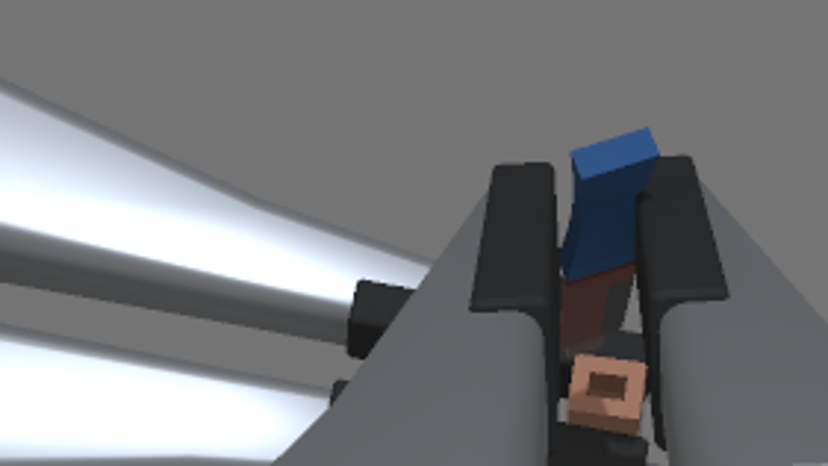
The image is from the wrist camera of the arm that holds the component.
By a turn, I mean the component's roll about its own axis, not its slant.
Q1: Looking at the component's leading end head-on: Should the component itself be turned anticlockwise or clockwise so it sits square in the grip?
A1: Anticlockwise
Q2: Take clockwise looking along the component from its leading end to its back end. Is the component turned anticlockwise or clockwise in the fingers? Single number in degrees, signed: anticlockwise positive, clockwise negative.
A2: -19
